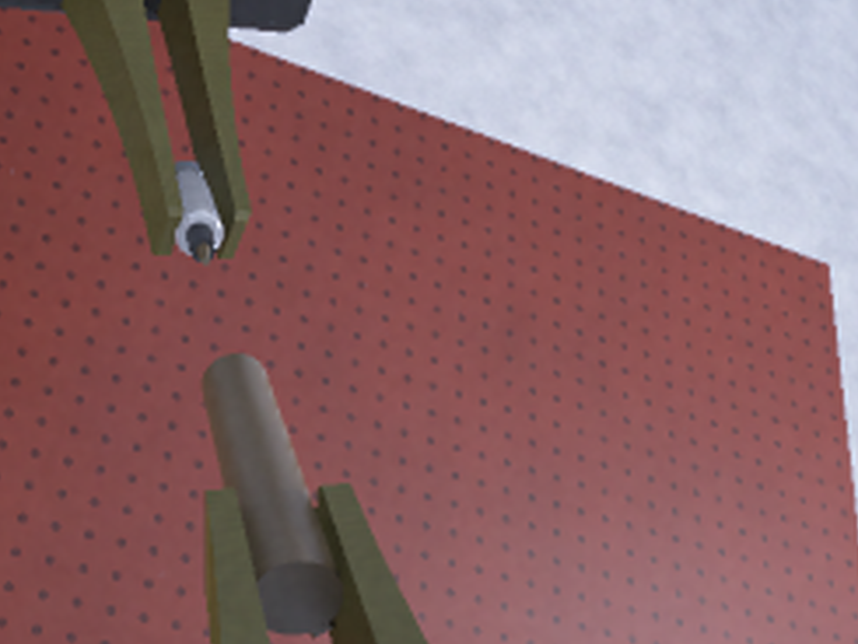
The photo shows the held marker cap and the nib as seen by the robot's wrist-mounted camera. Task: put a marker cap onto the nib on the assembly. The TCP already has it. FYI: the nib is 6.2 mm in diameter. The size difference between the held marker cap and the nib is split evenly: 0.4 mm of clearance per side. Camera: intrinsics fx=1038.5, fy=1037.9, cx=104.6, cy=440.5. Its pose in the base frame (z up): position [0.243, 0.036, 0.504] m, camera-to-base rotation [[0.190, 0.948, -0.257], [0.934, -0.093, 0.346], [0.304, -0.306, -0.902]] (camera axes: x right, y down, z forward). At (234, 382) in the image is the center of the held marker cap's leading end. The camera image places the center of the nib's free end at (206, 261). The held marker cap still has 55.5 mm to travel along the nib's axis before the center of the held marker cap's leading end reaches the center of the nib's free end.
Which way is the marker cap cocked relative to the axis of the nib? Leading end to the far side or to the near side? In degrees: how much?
far side, 3 deg
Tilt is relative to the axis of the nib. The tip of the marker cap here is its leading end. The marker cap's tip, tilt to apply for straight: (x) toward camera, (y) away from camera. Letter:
x
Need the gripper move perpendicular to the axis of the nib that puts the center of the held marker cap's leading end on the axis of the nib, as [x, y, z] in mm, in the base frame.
[1.3, 1.4, -0.8]
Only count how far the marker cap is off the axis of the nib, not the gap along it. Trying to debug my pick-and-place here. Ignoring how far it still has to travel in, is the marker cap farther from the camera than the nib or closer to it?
Closer
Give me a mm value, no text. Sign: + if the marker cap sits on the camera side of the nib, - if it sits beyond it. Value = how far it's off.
2
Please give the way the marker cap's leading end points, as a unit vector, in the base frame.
[-0.69, 0.33, -0.64]
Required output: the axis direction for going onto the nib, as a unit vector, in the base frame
[-0.73, 0.32, -0.60]
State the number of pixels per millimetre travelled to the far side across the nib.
4.4
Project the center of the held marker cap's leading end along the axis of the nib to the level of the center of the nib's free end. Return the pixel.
(200, 253)
